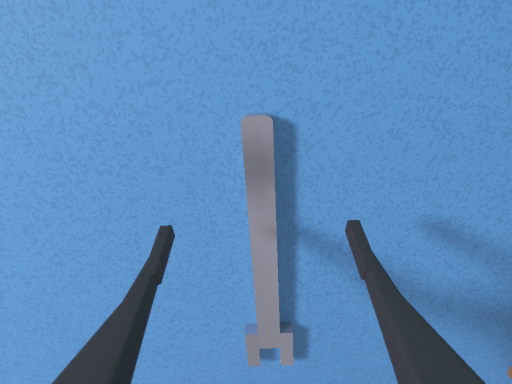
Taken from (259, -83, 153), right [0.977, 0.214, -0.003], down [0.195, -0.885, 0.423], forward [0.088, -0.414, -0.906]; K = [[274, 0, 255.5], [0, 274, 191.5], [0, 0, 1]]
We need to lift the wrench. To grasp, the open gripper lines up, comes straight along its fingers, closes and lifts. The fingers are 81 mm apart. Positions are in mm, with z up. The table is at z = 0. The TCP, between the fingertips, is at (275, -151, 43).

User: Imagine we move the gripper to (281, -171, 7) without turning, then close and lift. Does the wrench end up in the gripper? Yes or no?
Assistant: Yes

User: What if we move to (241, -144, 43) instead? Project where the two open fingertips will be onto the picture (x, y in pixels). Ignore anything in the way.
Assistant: (99, 202) and (278, 197)

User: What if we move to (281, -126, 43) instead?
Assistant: (192, 184) and (378, 178)
